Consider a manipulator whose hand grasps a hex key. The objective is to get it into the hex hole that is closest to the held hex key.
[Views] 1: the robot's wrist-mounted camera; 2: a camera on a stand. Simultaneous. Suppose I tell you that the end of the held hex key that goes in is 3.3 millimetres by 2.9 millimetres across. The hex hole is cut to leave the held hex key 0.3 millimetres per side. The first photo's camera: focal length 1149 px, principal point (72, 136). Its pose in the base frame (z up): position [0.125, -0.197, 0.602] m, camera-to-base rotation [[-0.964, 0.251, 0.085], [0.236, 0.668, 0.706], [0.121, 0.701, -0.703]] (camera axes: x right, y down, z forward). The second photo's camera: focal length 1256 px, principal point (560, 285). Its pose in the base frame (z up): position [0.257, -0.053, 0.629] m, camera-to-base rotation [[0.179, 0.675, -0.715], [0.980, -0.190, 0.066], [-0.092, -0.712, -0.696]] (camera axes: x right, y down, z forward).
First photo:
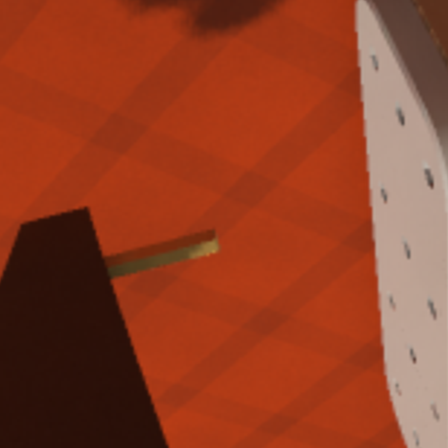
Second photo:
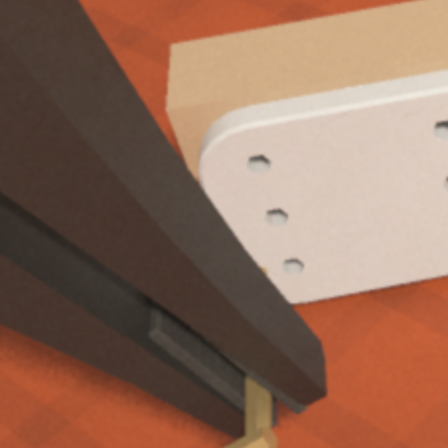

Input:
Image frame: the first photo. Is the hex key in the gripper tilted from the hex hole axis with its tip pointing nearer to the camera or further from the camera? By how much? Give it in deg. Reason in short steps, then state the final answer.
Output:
If it were straight, the hex key would be seen about 89° from end-on
It's seen about 89° from end-on
Its back end leans 89 - 89 = 0°
Answer: 0 deg

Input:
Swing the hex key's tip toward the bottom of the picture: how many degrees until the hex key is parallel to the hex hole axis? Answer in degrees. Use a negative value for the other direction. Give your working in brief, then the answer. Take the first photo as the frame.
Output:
Tip at (217, 239)
10 mm back along its center line: (140, 259)
If it were straight, that would be at (139, 259)
The difference has a component of 0.5 px toward the bottom of the picture
At about 8.0 px/mm, that's 0.5 / 8.0 = 0.1 mm
Its back end leans asin(0.1 / 10) = 1° that way, so its tip points toward the top of the picture
Answer: +1

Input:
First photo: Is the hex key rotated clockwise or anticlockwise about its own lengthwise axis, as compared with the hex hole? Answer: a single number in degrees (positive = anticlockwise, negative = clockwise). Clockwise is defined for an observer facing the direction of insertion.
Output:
+24

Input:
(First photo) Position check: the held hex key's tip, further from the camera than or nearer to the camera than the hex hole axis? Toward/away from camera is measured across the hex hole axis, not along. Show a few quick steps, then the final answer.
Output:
The first photo: tip at (217, 239), hex hole at (428, 174)
The second photo: tip at (256, 272), hex hole at (258, 164)
Let g be the gap along the axis, d the offset away from the first photo's camera, and s the offset downward in the first photo
s ≈ 1.5 mm
In the first photo it looks 26.5 mm out along the axis: 0.98 g + 0.2 d = 26.5
In the second photo it looks -0.5 mm across the axis (right is positive): 0.91 d + 0.41 s = -0.5
Solving: g = 27.3 mm, d = -1.2 mm
Answer: nearer
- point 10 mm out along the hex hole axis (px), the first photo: (348, 194)
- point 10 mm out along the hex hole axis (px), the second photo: (259, 204)
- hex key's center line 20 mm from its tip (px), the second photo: (258, 376)
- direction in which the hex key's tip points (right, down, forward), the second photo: [-0.18, -0.67, 0.72]
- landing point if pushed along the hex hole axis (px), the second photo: (255, 154)
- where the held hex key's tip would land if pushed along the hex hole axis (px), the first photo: (433, 185)
